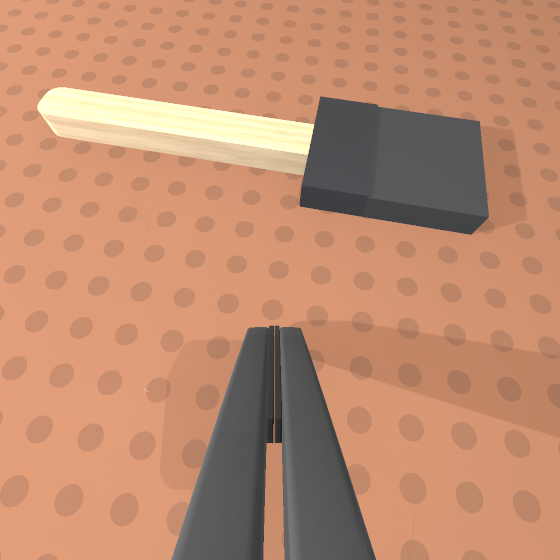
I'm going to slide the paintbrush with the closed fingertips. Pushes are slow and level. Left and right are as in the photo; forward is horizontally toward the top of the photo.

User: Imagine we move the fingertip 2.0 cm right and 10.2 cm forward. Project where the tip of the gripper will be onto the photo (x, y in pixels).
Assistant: [318, 121]

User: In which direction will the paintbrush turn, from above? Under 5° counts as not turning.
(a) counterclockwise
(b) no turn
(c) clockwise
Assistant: a
